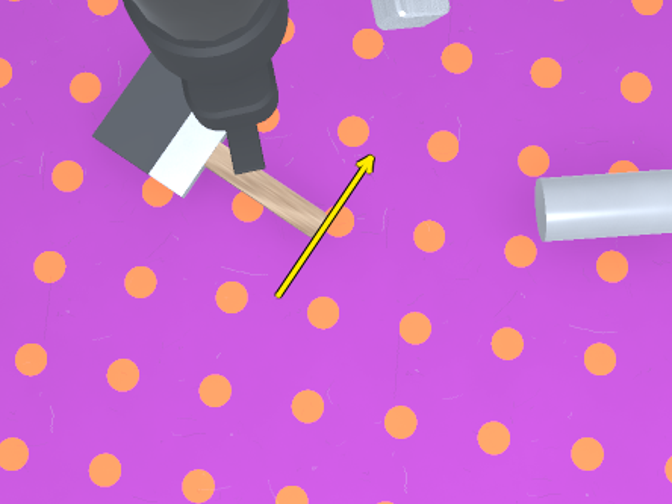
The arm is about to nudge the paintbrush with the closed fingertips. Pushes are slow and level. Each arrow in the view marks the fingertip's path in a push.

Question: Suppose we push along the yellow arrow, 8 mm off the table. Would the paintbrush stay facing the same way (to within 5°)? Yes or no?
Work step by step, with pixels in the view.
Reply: The push goes from (278, 295) to (370, 157).
In the view, it goes mostly up.
The center of mass is at (198, 145).
The push's line passes right of the center of mass.
Pushing up, right of the center of mass, turns it counterclockwise.
Answer: No
